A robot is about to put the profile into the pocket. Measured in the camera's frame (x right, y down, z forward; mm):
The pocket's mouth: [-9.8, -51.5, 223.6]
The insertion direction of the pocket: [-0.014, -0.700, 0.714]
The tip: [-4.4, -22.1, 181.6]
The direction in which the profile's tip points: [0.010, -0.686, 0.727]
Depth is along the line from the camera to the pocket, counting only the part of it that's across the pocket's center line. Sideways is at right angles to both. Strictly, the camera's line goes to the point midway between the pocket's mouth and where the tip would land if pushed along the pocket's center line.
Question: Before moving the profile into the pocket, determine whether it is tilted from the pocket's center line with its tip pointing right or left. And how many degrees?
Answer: 1° right

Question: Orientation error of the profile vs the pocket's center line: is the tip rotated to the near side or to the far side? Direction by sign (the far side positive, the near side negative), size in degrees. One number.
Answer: 1

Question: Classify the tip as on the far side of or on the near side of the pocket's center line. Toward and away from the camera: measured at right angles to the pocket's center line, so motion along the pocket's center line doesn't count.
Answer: near side

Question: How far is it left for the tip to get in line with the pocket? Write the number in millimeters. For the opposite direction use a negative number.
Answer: 4.3
